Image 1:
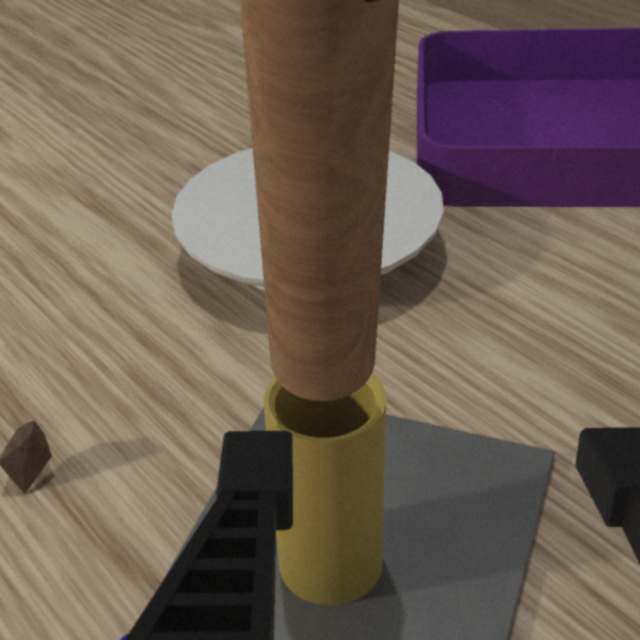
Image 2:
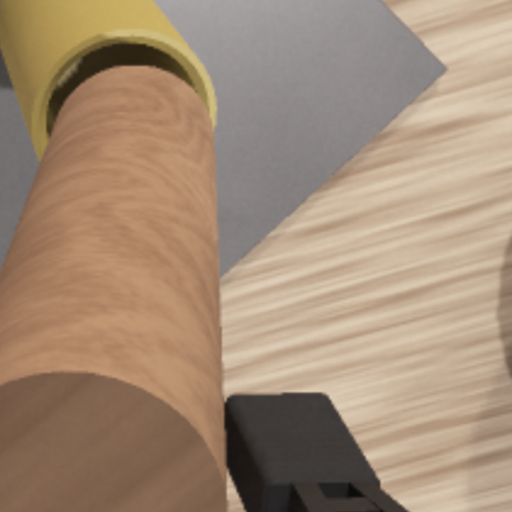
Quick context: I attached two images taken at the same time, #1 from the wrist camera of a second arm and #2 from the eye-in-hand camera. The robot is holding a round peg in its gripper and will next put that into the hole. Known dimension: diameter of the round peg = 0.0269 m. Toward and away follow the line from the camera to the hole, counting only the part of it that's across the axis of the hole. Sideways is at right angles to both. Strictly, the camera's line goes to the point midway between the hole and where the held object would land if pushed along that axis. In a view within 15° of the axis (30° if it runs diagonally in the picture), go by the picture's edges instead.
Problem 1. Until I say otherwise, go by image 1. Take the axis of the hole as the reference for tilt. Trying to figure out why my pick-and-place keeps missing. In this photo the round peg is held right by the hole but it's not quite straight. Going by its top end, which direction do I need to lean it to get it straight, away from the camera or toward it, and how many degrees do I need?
Away from the camera, 12.8°
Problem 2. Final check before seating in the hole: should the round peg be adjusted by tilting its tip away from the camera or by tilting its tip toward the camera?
It should be adjusted by tilting its tip 12.8° toward the camera.
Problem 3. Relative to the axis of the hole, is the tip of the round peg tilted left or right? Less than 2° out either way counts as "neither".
neither
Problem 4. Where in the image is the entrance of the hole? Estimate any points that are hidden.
(324, 398)
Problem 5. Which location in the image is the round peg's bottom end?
(322, 357)
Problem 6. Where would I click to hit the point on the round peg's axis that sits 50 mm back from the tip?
(321, 214)
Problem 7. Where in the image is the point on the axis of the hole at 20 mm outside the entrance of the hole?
(322, 339)
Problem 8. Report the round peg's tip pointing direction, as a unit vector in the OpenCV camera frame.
[0.03, 0.56, 0.83]
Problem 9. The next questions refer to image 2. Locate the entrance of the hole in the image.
(123, 120)
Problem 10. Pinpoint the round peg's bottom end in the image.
(132, 145)
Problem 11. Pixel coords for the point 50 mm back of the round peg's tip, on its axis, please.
(116, 239)
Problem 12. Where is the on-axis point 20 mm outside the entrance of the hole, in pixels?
(143, 158)
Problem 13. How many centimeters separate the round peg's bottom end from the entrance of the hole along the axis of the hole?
1.50 cm
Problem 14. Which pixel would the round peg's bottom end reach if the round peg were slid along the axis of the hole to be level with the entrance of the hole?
(117, 117)
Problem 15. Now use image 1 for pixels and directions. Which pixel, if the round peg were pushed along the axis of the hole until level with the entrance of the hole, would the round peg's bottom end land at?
(324, 401)
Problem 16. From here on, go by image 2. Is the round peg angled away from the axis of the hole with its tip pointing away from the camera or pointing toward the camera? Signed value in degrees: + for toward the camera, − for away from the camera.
-9.4
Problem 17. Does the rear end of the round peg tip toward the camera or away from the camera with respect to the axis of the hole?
Toward
